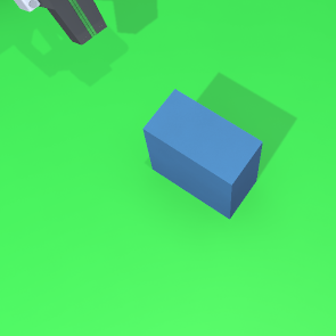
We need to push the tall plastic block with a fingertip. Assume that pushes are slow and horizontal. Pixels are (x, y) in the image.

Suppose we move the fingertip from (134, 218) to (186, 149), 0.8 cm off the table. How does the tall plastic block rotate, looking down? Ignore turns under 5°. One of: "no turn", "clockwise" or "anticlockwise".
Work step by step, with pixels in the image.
In the image, it goes mostly up.
The center of mass is at (203, 156). Projected to the push's height, it's at (204, 170).
The push's line passes left of the center of mass.
Pushing up, left of the center of mass, turns it clockwise.
Answer: clockwise
